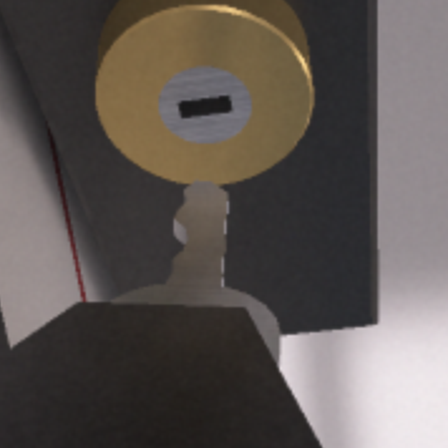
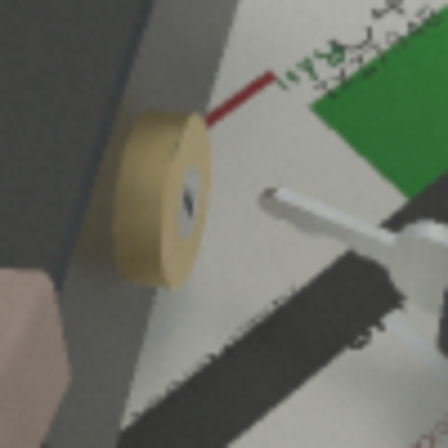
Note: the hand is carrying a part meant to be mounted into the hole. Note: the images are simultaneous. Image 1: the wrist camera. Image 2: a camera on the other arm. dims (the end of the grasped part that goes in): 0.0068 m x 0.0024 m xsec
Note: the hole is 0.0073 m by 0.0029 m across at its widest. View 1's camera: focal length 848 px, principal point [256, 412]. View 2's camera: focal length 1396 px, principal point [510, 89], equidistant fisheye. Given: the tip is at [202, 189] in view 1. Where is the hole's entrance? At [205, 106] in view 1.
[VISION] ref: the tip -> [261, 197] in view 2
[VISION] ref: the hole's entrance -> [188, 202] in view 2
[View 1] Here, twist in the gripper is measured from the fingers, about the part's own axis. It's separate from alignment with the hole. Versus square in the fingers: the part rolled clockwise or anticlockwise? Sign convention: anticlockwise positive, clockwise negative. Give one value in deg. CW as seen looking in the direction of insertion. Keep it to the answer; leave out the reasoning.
0
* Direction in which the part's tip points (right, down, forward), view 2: [-0.92, -0.35, 0.18]

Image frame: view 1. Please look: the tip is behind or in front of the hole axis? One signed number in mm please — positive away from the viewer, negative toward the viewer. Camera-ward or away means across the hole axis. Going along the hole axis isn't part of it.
+3.6

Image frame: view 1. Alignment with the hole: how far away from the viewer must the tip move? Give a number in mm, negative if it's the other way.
-3.6
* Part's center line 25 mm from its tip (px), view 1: [190, 299]
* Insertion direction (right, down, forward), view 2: [-0.99, -0.12, 0.03]

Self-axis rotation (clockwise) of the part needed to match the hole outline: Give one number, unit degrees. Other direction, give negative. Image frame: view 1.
-10

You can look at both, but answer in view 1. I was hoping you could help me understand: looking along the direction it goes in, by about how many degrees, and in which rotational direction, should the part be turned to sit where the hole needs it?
10° counterclockwise
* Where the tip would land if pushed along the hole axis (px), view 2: [194, 188]
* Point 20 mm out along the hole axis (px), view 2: [304, 218]
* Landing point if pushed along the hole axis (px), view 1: [201, 127]
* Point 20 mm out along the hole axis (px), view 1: [207, 214]
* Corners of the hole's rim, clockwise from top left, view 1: [176, 101], [229, 94], [233, 111], [181, 118]

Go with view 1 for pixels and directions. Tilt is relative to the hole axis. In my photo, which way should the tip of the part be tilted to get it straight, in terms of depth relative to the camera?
Toward the camera

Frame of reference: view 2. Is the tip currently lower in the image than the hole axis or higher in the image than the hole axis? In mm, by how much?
Higher, 2.5 mm
